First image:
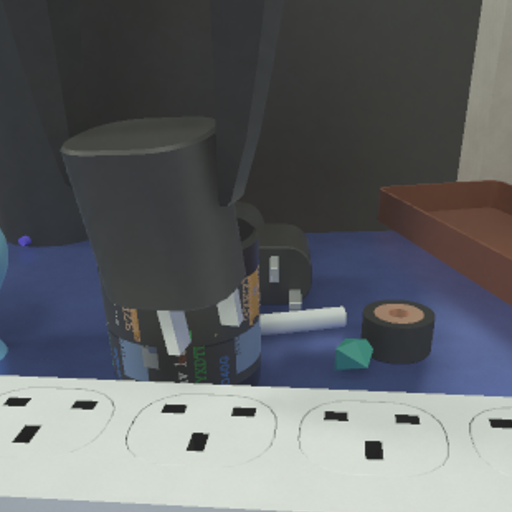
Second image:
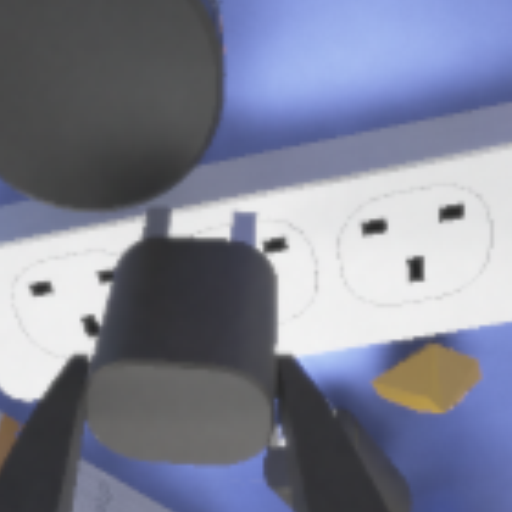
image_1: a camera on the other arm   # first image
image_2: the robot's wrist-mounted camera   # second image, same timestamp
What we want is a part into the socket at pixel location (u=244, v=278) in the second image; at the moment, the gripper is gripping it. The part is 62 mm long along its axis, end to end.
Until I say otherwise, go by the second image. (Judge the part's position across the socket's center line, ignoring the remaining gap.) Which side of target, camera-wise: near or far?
Near.

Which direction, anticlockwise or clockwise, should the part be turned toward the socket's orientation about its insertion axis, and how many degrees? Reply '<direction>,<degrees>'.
anticlockwise,13

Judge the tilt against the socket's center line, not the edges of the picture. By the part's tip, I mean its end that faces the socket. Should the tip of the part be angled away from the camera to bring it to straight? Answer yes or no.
yes

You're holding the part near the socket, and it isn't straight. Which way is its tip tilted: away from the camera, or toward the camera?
toward

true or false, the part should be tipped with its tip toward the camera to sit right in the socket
false

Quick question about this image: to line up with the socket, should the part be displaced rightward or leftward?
It should be displaced rightward.

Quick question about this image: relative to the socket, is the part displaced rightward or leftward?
It's displaced leftward.

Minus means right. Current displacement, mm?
11.6 mm

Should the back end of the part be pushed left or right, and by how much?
Right, 5°

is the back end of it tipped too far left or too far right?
left

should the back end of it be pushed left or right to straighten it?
right
